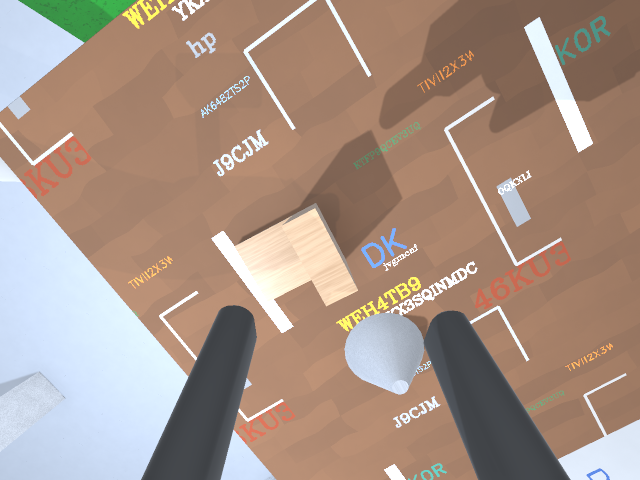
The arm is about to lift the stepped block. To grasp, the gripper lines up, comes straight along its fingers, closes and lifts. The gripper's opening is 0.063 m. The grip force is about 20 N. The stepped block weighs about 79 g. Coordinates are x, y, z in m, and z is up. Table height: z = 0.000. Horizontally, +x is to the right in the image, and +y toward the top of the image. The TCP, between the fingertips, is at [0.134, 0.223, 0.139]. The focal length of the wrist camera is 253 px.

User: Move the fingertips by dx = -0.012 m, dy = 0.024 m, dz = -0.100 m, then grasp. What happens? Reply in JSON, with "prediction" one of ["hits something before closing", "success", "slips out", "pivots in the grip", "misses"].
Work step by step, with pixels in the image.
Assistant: Open fingertips: [271, 225] and [356, 227]
Their height above the table: 0.039 m
Way in: clear.
The fingers overlap it by 0.042 m from their tips.
Width at the pads: 0.039 m
Once gripped, the pads press on it head-on.
Weight: about 79 g
Center of mass: [309, 249]
The pads can hold that.
Answer: {"prediction": "success"}

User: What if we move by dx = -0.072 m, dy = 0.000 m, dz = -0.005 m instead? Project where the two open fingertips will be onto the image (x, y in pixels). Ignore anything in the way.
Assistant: [74, 318] and [236, 322]

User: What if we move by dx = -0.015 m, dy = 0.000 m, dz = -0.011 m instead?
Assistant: [227, 310] and [379, 314]
